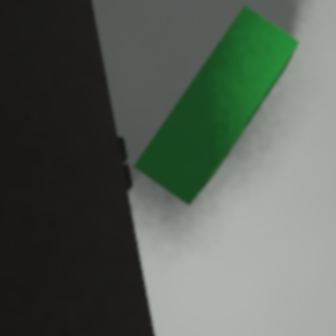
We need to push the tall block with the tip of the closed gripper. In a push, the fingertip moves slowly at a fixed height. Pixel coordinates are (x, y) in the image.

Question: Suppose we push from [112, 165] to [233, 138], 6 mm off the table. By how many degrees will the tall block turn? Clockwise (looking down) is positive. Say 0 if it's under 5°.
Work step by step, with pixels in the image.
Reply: In the image, it goes mostly right.
The center of mass is at [225, 107]. Projected to the push's height, it's at [230, 110].
The push's line passes below the center of mass.
Pushing right, below the center of mass, turns it counterclockwise.
Answer: -29
